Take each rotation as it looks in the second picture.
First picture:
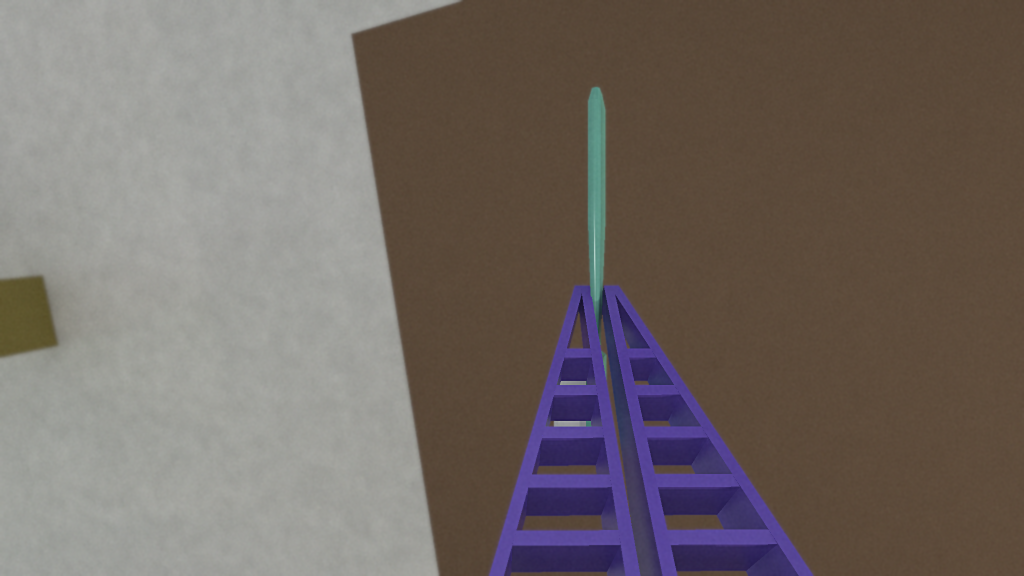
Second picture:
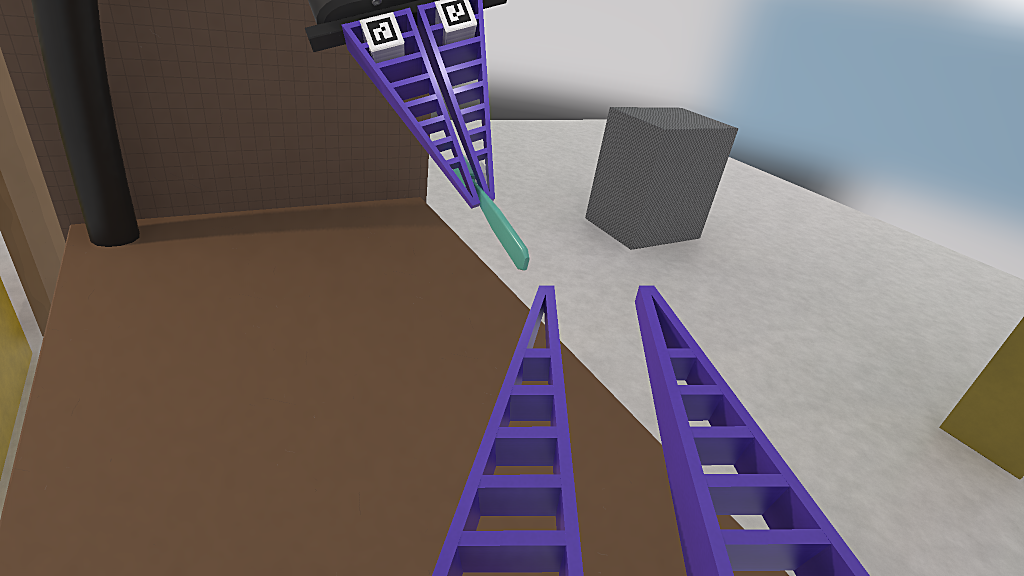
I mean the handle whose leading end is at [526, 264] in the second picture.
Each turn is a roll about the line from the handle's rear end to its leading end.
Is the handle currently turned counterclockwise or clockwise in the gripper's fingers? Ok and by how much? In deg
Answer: Clockwise, 18°

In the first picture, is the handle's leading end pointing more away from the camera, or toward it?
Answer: Away

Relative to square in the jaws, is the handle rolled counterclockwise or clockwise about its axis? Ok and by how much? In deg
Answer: Clockwise, 18°
